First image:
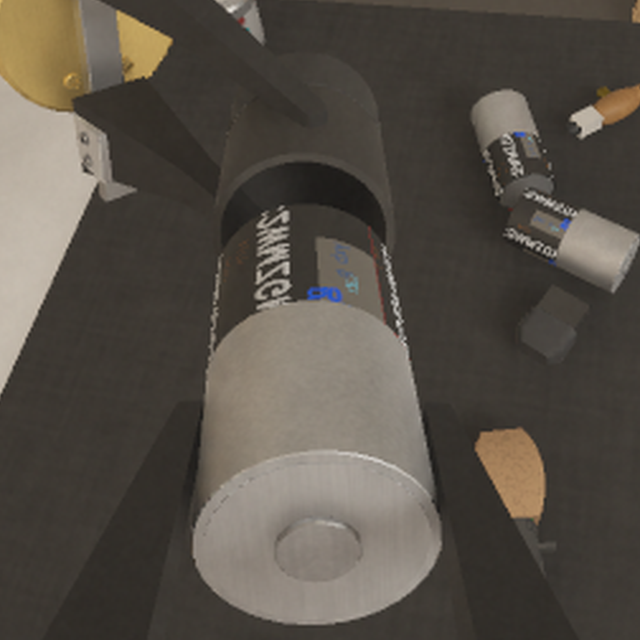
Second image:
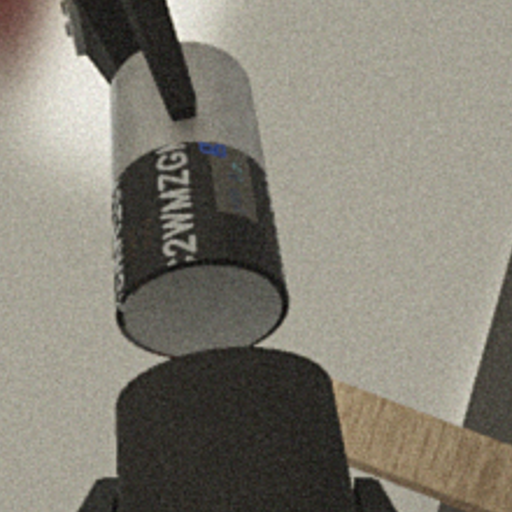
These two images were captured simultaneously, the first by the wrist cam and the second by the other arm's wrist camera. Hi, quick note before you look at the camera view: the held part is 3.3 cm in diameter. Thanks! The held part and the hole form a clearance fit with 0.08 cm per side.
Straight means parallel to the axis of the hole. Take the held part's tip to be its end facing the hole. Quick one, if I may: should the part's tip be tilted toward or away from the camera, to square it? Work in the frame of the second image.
Away
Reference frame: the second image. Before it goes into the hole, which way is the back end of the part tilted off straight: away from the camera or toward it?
The back end is tilted 2° away from the camera.
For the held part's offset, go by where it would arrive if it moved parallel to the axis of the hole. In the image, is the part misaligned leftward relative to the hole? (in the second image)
Yes
